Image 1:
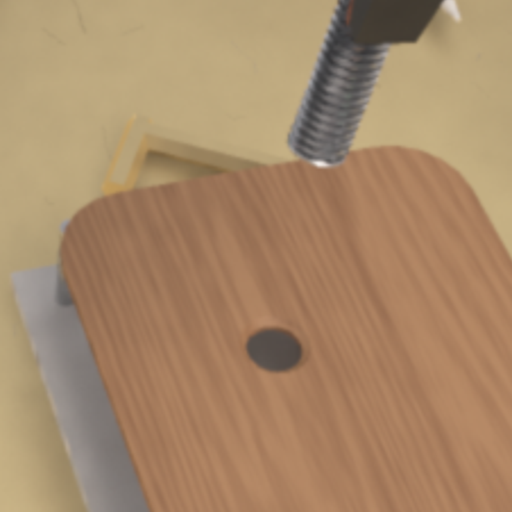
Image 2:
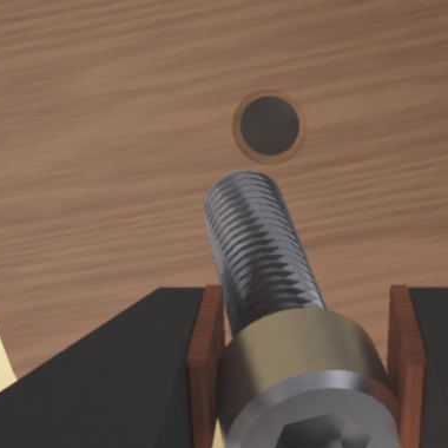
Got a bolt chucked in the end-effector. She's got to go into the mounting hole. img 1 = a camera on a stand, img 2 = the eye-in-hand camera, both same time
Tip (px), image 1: [315, 150]
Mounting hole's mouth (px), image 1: [275, 344]
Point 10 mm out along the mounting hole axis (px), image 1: [282, 315]
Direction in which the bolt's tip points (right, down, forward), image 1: [-0.23, 0.73, 0.64]
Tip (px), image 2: [243, 205]
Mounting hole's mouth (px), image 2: [269, 127]
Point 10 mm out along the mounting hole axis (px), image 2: [267, 138]
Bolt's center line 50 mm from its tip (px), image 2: [312, 430]
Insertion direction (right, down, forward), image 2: [0.00, -0.44, 0.90]
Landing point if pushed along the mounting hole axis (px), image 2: [261, 117]
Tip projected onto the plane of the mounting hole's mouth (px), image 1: [266, 350]
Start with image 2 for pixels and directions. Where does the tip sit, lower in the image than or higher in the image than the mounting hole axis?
Higher
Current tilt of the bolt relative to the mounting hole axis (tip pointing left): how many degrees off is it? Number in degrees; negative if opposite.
+11
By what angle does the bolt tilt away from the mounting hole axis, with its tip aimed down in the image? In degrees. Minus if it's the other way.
-11
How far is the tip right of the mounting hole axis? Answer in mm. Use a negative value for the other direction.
-1.6
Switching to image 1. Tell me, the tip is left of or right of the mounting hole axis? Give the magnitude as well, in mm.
Left, 1.5 mm
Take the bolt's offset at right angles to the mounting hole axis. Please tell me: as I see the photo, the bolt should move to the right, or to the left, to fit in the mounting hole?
To the right
